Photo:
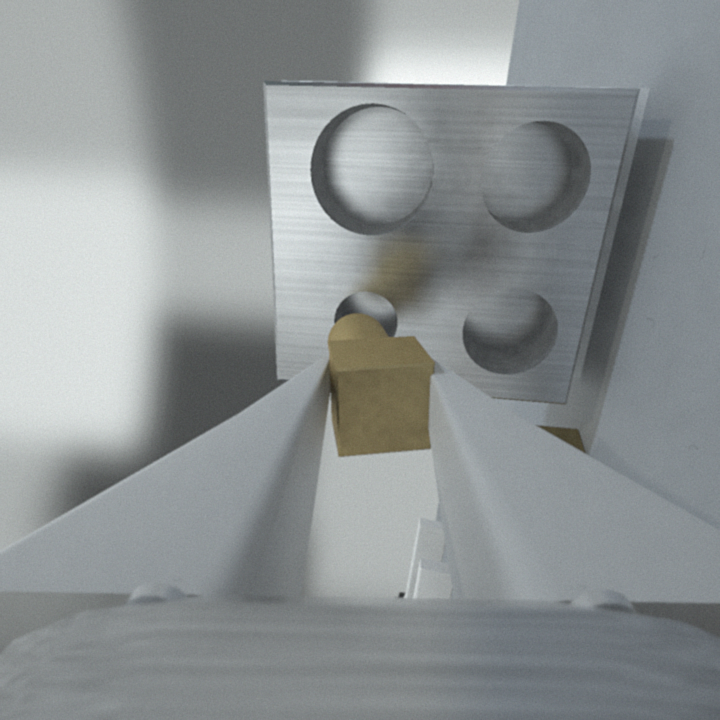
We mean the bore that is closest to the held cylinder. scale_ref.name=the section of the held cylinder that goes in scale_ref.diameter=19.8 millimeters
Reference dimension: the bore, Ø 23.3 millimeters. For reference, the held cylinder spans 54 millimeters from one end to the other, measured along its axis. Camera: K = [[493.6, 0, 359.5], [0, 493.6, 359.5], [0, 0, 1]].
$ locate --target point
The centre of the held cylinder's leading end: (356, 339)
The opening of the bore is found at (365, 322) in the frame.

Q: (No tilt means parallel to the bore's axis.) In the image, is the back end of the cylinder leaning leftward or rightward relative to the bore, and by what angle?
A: Rightward, 13.4°

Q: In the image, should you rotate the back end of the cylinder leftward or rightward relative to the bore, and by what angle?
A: Leftward, 13.4°

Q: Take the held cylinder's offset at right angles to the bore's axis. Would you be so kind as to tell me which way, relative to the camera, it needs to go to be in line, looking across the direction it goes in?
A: Toward the camera

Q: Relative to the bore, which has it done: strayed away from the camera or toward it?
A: away

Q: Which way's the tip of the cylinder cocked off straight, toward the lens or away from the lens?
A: Away

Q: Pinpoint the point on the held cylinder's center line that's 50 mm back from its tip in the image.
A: (382, 404)

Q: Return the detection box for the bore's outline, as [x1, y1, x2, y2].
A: [334, 291, 397, 352]

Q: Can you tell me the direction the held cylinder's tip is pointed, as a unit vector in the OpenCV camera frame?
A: [-0.14, -0.35, 0.93]

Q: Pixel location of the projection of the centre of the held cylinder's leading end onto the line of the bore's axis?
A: (360, 336)

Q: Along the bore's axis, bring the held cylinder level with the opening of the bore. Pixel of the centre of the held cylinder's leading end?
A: (361, 325)

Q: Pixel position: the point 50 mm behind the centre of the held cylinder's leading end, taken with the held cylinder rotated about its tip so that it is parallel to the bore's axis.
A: (328, 415)
